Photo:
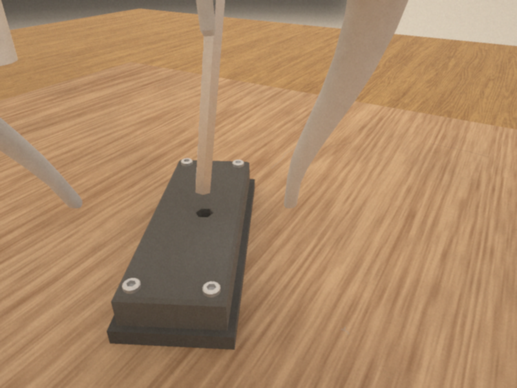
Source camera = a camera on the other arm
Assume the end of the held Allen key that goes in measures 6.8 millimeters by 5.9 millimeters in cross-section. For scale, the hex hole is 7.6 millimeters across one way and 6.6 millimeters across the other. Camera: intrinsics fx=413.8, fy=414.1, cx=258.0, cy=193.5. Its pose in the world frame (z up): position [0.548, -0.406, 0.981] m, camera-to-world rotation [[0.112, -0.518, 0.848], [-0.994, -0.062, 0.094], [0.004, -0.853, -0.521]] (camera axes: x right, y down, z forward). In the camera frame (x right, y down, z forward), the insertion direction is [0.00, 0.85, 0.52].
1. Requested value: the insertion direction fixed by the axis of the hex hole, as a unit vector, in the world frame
[0.00, 0.00, -1.00]
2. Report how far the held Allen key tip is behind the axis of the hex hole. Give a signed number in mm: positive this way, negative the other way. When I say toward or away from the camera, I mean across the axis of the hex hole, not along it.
-1.4
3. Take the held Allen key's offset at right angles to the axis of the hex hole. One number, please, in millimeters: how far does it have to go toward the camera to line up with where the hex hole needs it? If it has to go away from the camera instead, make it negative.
-1.4 mm
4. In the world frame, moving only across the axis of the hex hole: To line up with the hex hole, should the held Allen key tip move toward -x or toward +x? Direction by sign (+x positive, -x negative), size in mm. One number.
+1.3
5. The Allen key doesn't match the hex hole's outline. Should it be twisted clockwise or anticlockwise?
anticlockwise
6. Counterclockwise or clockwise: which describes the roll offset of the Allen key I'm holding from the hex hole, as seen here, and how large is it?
Clockwise, 19°.
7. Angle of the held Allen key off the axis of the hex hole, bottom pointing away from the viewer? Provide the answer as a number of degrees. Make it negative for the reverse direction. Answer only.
+1
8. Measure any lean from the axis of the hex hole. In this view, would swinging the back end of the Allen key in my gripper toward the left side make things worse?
No
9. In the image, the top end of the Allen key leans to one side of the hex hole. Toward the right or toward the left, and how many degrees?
Toward the right, 7°
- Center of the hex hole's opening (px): [204, 212]
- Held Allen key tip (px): [202, 191]
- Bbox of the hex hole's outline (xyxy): [195, 208, 212, 216]
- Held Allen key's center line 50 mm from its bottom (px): [210, 70]
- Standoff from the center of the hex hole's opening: 11.4 mm
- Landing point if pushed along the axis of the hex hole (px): [204, 214]
